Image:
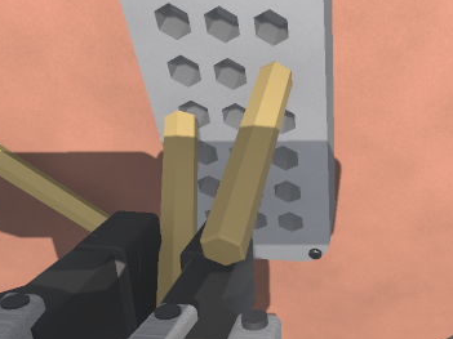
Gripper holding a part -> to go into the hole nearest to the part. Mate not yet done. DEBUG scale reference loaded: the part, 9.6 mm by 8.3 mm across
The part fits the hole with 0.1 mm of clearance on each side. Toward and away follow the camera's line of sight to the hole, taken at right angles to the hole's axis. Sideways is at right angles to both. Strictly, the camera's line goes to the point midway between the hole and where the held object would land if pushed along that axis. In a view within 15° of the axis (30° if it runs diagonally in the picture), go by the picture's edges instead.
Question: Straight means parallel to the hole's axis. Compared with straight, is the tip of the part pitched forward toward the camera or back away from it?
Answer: The tip is pitched forward toward the camera.
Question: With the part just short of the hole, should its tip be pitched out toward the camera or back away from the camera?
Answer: Back away from the camera
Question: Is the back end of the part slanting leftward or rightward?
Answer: It slants rightward.
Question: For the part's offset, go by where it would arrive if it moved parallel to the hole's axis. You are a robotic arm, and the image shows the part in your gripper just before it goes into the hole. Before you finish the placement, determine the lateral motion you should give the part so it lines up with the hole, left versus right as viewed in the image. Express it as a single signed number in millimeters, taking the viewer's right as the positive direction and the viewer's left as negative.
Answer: +3 mm
